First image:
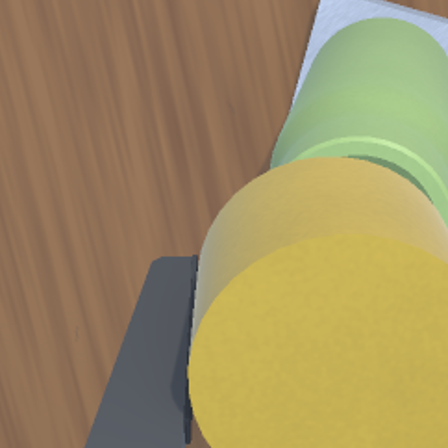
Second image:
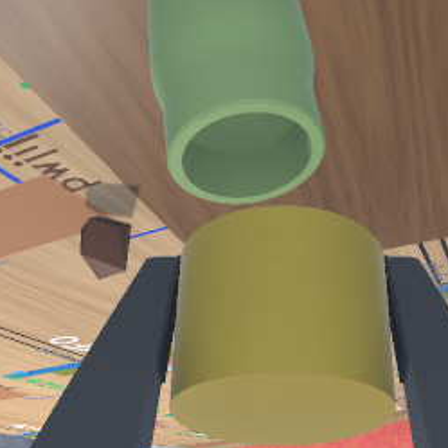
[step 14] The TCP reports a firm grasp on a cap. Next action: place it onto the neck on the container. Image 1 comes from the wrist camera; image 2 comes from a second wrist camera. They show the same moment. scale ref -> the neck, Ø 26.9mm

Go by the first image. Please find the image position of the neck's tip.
[357, 231]
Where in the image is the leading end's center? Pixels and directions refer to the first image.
[326, 279]
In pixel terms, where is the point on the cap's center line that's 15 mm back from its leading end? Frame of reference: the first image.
[336, 337]
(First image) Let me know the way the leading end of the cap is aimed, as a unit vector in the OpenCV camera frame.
[0.01, -0.41, 0.91]
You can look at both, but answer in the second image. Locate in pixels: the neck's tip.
[247, 157]
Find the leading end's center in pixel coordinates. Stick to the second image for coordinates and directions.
[282, 263]
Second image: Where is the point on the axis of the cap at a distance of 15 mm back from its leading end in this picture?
[282, 353]
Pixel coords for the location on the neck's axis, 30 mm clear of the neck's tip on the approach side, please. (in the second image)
[274, 317]
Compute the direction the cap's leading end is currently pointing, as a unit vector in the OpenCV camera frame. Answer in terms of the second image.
[0.00, -0.85, 0.53]
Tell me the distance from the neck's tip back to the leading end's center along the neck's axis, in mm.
20
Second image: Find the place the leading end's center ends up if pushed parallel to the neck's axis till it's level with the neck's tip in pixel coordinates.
[263, 161]
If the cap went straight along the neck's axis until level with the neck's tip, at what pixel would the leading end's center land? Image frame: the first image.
[338, 220]
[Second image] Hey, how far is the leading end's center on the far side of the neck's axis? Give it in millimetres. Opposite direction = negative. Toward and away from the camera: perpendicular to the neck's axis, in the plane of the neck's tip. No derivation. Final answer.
2
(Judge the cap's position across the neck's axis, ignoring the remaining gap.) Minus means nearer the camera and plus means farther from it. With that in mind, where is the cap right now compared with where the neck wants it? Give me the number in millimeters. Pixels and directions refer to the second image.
+2 mm
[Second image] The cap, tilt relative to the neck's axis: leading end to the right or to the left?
Right
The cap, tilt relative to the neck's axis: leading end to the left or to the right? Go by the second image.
Right
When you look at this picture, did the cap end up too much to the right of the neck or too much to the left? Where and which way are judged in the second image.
right
